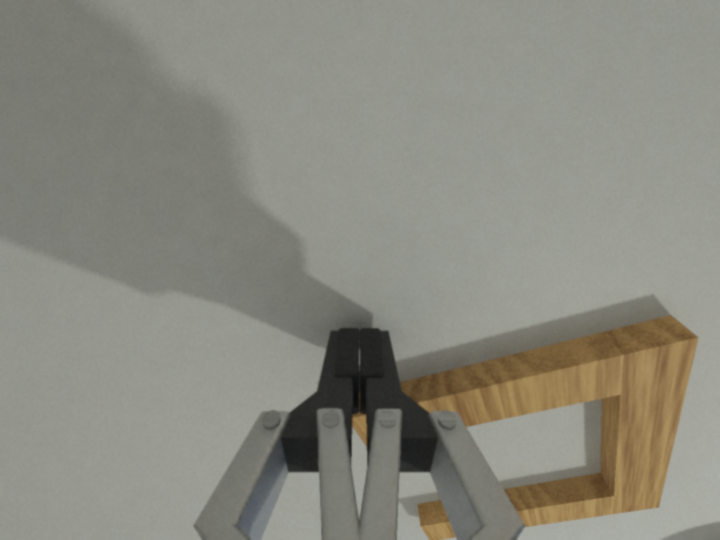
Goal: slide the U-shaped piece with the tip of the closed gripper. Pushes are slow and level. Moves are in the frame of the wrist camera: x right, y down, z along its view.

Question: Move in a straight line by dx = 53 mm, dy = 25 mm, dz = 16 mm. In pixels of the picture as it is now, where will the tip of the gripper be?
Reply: [489, 399]

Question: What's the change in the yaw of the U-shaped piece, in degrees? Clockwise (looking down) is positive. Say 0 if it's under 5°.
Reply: 0

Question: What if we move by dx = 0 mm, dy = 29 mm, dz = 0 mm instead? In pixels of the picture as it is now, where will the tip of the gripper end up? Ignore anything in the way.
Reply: [359, 426]

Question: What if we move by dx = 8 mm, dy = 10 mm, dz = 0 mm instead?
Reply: [381, 375]
